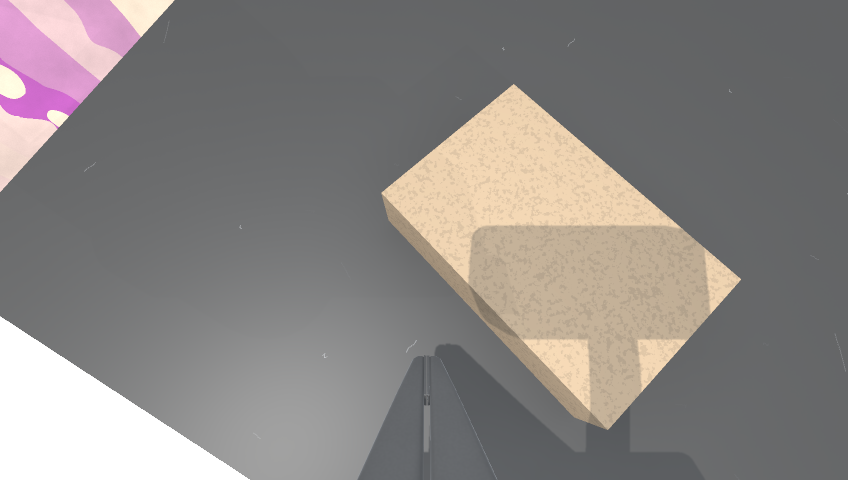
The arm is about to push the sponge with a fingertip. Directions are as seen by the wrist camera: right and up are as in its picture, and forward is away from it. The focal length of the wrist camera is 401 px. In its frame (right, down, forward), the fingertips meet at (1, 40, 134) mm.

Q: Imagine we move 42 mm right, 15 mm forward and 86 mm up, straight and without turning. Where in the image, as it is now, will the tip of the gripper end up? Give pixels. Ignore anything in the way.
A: (540, 116)

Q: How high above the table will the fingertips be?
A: 34 mm

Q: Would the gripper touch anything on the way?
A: Yes.

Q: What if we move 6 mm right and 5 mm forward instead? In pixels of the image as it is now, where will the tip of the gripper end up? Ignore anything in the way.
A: (445, 356)

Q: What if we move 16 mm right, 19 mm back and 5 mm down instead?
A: (484, 396)
